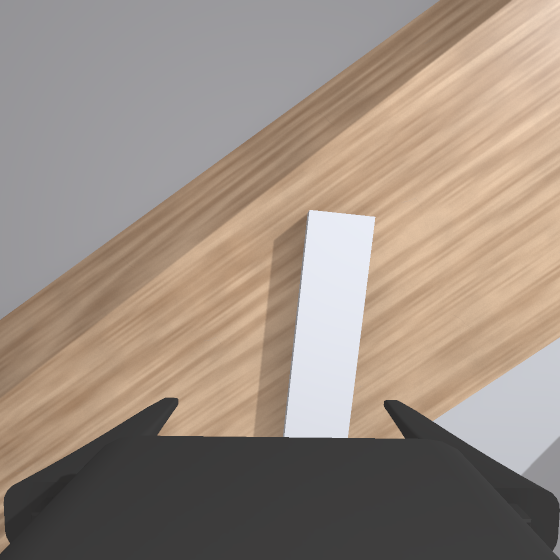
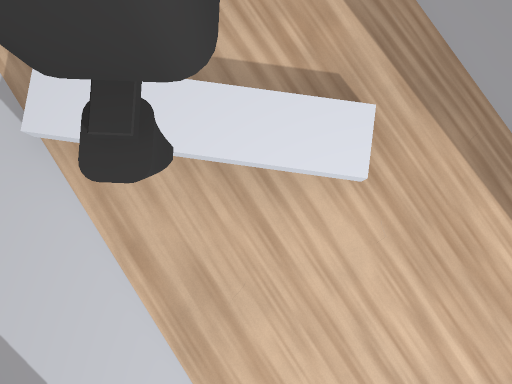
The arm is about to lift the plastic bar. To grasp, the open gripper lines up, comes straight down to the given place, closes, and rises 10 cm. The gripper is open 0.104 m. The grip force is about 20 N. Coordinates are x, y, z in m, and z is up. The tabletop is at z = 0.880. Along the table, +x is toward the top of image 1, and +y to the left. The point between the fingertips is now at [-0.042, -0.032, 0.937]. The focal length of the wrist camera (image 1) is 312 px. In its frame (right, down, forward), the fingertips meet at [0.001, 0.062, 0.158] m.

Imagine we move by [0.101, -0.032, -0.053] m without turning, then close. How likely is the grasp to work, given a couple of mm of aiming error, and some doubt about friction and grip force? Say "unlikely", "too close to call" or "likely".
too close to call

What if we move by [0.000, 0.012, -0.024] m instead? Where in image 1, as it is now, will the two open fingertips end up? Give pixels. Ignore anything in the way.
[171, 382] and [349, 384]

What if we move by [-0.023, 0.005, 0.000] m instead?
[169, 445] and [372, 447]
